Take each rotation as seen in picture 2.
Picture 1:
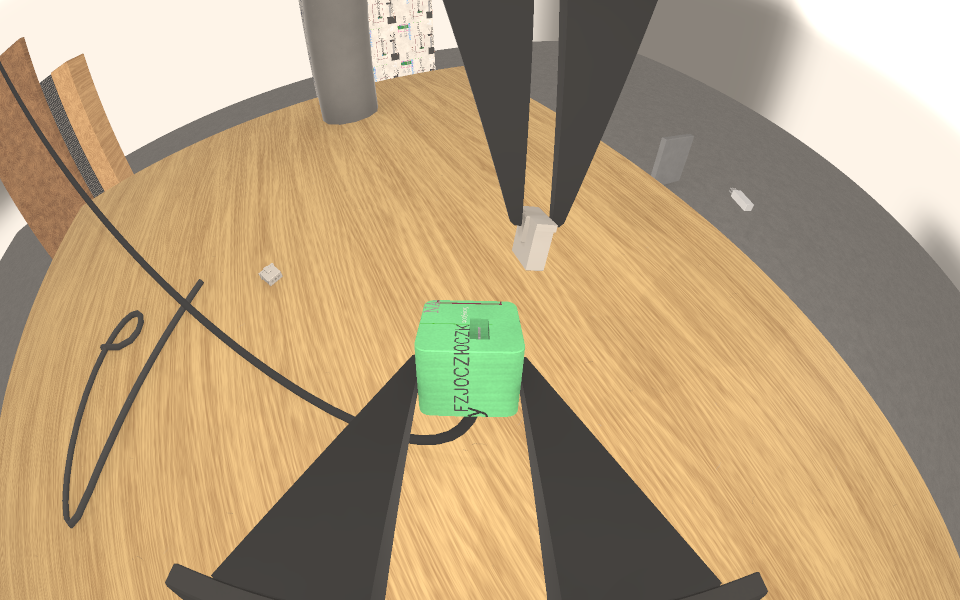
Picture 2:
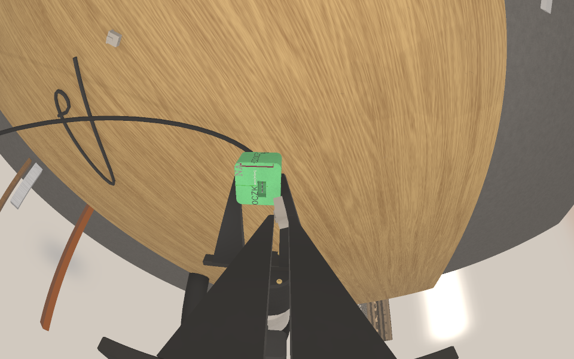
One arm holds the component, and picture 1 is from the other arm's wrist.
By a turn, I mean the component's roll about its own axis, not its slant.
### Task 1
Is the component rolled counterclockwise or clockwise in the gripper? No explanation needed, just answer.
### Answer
Counterclockwise
